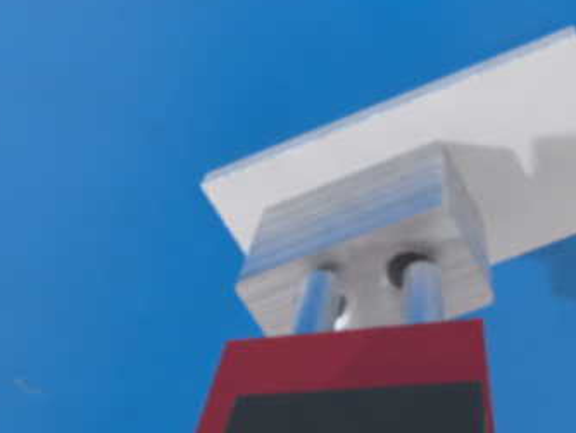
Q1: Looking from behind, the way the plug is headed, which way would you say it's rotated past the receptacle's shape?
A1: Clockwise.

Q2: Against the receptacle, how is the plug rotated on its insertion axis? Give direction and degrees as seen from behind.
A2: Clockwise 19°

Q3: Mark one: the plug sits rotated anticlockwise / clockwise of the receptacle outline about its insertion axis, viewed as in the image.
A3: clockwise

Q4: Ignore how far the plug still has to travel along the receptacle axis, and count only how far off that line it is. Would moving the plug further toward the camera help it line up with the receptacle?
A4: No

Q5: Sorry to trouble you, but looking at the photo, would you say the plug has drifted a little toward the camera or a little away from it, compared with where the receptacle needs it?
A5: toward

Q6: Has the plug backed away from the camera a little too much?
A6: No

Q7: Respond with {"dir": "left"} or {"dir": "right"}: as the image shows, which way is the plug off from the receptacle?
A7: {"dir": "right"}

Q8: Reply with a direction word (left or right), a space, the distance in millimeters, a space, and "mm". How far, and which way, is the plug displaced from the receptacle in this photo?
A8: right 1 mm
